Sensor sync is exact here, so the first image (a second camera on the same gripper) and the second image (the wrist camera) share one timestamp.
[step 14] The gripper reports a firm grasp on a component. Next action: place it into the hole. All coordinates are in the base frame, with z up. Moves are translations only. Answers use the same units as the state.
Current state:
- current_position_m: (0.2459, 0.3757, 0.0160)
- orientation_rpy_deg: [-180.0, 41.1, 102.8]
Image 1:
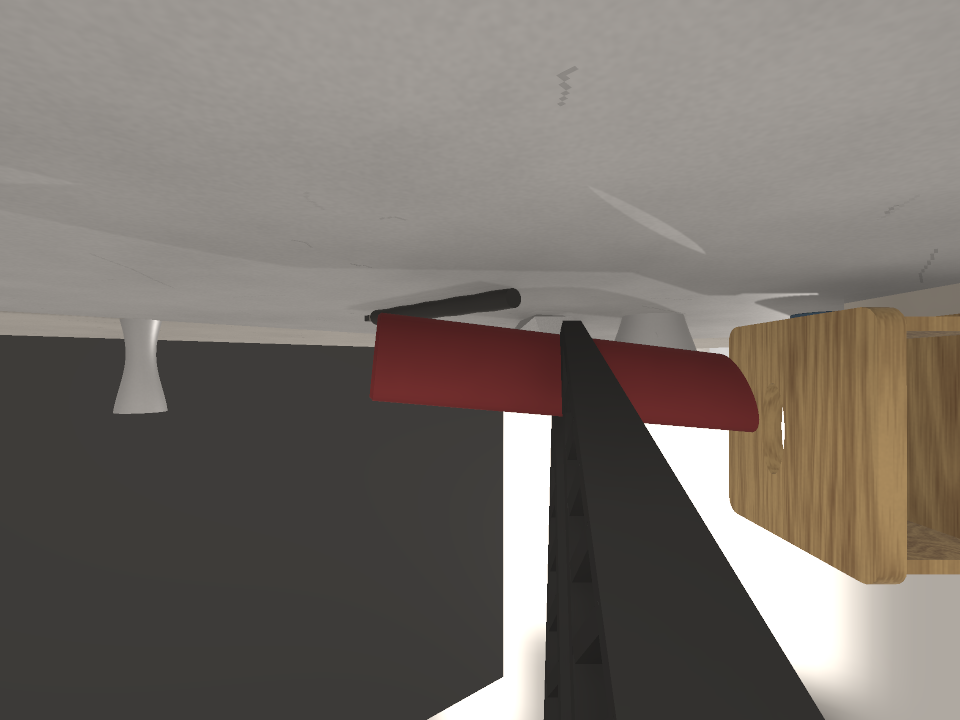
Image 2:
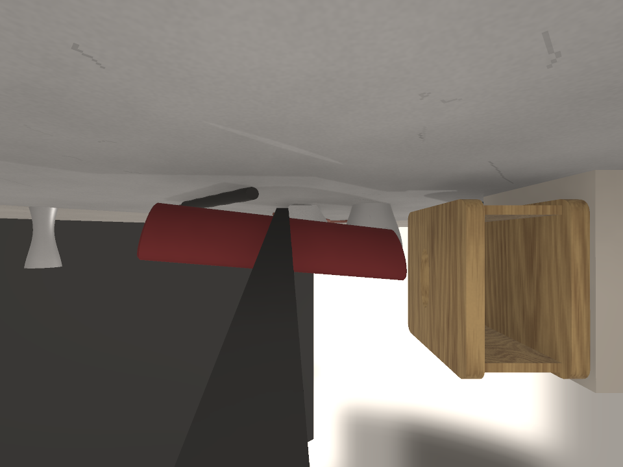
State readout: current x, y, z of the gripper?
(0.2459, 0.3757, 0.0160)

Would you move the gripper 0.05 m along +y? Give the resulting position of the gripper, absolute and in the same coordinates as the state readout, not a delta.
(0.2459, 0.4257, 0.0160)
